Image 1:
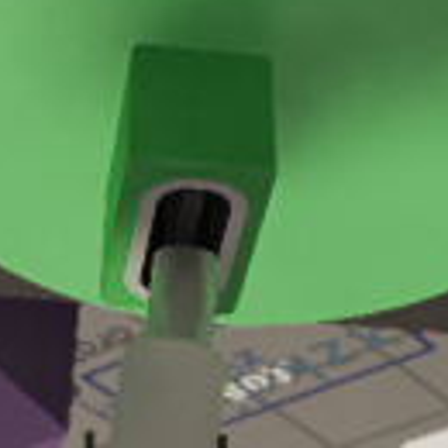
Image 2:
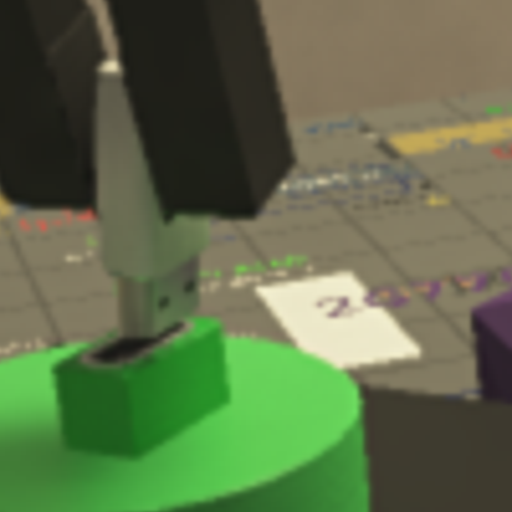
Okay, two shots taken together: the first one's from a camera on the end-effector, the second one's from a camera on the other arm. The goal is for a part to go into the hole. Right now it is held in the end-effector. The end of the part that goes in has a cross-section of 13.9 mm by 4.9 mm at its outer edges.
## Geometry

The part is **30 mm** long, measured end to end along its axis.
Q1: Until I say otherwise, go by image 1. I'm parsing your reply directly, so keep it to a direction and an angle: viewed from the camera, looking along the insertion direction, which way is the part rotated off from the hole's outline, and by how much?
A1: counterclockwise 7°
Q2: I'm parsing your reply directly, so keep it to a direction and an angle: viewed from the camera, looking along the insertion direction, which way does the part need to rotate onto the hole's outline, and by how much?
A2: clockwise 7°
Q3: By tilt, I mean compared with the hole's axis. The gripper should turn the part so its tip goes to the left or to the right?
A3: So the tip goes to the left.
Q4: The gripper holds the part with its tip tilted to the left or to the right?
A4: The tip is tilted to the right.
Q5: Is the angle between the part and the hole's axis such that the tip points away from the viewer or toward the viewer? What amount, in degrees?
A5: 1 degree toward
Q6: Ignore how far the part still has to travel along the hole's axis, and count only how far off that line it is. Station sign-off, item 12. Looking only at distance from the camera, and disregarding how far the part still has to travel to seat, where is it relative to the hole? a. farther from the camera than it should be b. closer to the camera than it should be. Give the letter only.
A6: a
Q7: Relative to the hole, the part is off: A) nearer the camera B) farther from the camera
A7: B
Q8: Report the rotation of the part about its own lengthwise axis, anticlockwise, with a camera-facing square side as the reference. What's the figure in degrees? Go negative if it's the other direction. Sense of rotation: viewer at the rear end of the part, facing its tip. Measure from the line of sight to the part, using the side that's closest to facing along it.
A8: +2
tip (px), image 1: (185, 292)
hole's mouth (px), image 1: (184, 244)
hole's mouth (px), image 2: (137, 341)
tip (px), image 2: (159, 320)
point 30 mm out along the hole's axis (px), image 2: (98, 70)
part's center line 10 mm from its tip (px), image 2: (156, 236)
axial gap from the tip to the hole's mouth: 0.4 mm
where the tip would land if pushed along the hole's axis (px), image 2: (160, 324)
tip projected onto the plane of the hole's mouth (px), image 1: (185, 286)
